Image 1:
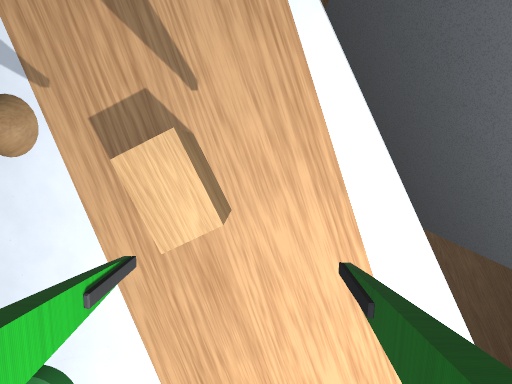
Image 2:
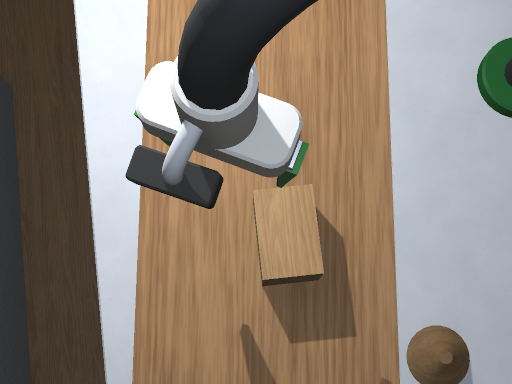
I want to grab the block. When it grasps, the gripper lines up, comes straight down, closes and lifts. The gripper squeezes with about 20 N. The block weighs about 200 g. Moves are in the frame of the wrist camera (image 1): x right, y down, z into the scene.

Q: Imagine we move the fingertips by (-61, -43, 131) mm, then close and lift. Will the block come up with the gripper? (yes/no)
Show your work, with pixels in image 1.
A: Open fingertips: (133, 180) and (231, 183)
Their height above the table: 32 mm
Way in: clear.
The fingers overlap it by 32 mm from their tips.
Width at the pads: 67 mm
Once gripped, the pads press on it about 25° from head-on.
Weight: about 200 g
Center of mass: (178, 188), 6 mm horizontally from the middle of where it's gripped
The pads can hold that.
Answer: yes
